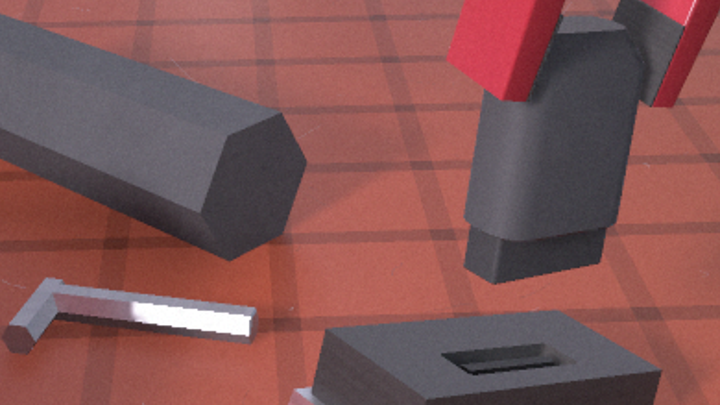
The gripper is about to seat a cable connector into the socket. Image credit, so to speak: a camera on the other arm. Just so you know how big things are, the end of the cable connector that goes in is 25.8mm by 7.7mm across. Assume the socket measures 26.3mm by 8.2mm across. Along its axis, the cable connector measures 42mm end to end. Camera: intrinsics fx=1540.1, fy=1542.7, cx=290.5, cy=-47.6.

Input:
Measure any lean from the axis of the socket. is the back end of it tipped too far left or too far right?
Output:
left

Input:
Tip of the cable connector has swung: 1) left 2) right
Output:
2

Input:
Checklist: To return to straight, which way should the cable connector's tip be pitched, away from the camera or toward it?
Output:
The tip should be pitched 4.8° toward the camera.

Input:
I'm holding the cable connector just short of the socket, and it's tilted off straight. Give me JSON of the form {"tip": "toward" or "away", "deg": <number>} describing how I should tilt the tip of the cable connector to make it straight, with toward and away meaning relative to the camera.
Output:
{"tip": "toward", "deg": 4.8}

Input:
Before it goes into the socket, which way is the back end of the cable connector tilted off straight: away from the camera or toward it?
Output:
The back end is tilted 4.8° toward the camera.
